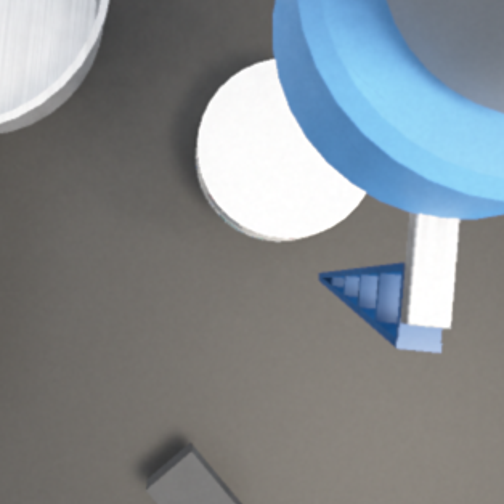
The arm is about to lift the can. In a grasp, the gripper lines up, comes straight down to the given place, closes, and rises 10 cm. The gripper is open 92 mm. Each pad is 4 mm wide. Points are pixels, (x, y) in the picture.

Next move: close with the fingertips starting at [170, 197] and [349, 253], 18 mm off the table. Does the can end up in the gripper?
No.
